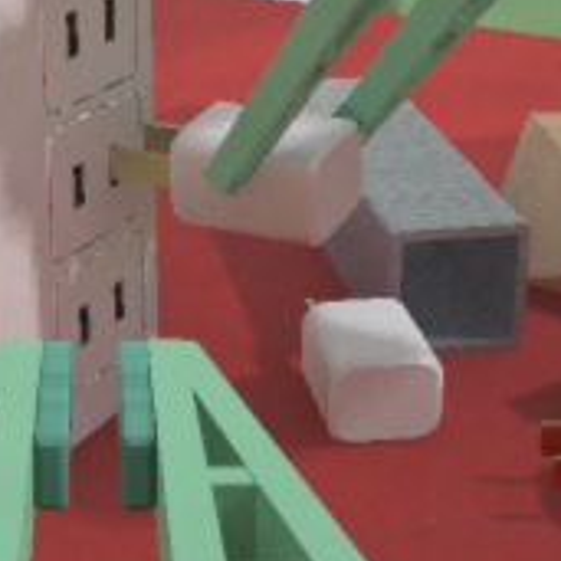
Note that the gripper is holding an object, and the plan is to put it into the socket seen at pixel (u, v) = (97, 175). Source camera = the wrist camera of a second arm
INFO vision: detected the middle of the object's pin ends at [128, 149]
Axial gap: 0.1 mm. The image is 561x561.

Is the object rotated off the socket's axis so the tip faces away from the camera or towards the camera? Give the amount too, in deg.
0°

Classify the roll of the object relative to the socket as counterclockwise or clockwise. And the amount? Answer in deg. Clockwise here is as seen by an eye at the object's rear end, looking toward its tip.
counterclockwise, 6°

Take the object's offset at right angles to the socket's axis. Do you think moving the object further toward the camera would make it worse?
No

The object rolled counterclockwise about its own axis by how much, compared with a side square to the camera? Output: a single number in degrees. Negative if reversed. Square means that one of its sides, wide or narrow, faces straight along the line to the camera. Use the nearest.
28

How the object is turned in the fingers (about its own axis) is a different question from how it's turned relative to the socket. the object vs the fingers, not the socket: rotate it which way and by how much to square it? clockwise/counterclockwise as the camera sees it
clockwise, 30°

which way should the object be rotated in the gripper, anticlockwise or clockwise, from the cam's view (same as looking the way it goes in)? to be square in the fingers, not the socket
clockwise
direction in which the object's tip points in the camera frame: [-0.85, -0.19, 0.50]
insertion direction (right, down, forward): [-0.85, -0.19, 0.50]
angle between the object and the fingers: 61°
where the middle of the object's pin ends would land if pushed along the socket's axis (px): [127, 149]
